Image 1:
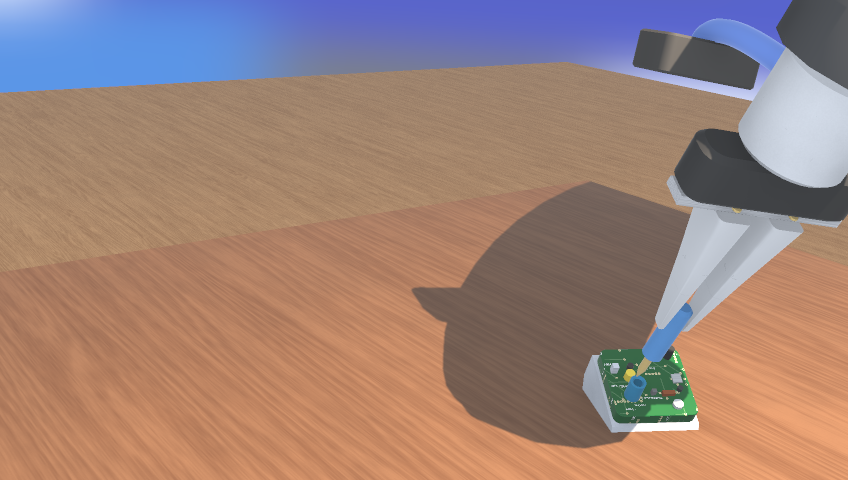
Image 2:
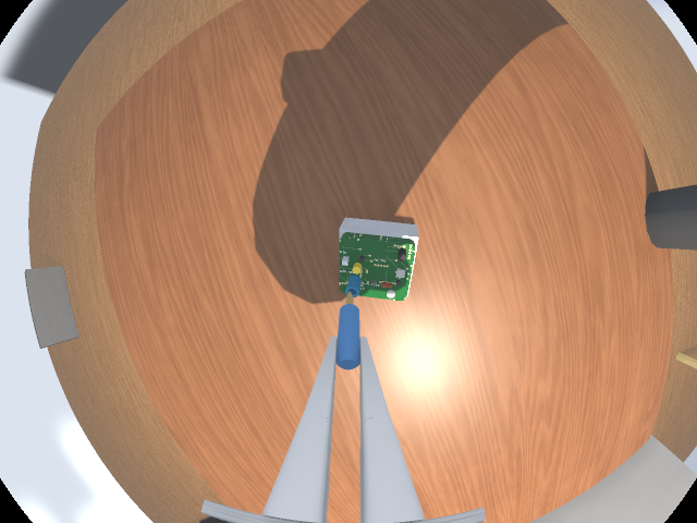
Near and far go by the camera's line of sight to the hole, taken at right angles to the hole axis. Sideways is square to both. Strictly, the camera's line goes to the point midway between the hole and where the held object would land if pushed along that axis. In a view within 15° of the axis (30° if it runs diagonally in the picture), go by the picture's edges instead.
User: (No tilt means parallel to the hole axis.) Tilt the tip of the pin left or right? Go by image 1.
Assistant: Right
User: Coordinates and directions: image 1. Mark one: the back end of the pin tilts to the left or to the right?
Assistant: right
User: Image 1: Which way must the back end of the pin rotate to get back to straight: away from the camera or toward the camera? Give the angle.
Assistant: Toward the camera, 8°
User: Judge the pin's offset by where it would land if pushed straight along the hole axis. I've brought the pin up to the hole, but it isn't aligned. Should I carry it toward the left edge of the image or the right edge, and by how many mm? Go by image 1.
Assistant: The right edge, 2.4 mm
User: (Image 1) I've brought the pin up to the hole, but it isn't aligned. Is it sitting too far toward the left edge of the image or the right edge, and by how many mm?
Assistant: The left edge, 2.4 mm
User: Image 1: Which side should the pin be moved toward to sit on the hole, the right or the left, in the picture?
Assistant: right
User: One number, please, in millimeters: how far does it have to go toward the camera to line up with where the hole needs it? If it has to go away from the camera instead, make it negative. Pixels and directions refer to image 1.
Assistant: +1.4 mm
